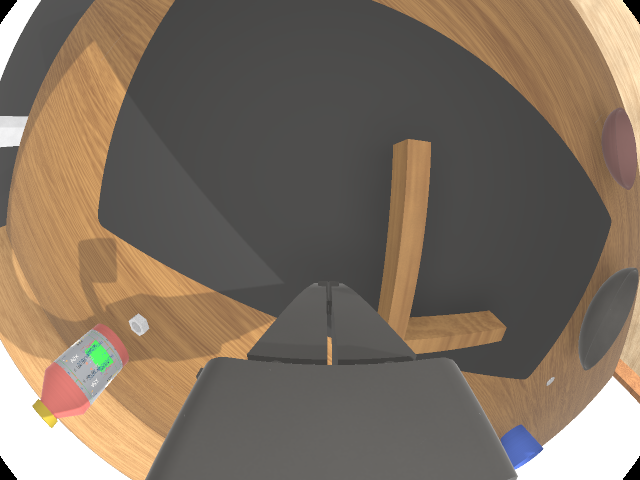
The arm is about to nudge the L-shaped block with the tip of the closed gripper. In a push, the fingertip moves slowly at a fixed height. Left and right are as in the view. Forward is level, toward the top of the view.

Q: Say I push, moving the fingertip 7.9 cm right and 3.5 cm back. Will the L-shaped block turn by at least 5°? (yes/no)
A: yes

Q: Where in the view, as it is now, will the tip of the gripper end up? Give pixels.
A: (426, 324)

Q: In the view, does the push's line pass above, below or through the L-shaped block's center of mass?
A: Below it
